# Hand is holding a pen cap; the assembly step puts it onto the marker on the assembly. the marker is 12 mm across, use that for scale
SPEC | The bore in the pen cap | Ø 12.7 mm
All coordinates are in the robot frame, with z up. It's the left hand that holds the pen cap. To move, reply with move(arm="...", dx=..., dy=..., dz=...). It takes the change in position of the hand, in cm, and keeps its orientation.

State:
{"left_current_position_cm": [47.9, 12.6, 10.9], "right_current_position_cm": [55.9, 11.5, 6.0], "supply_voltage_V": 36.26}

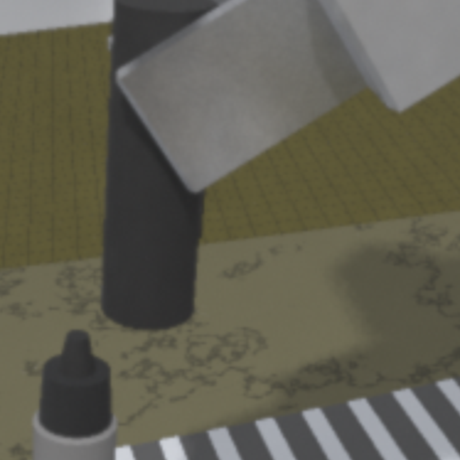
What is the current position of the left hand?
[47.9, 12.6, 10.9]
